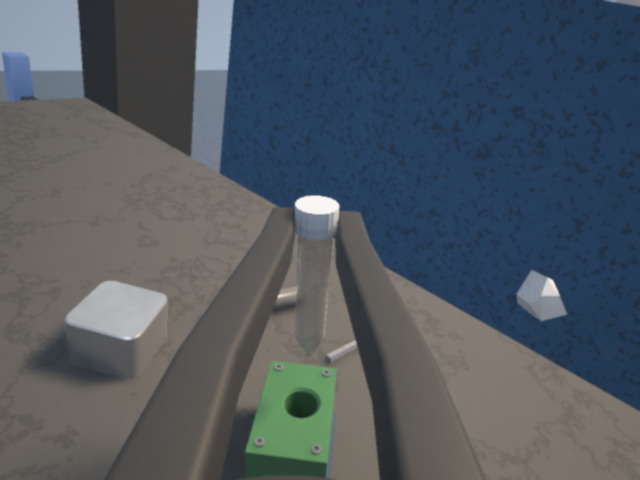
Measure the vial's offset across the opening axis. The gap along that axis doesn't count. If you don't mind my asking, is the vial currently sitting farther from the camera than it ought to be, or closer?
farther
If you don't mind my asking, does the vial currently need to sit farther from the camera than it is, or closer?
closer
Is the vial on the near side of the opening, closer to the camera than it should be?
No
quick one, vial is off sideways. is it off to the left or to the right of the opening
to the right
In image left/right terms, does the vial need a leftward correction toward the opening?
Yes
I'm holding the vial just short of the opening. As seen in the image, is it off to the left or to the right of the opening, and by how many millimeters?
To the right, 2.3 mm
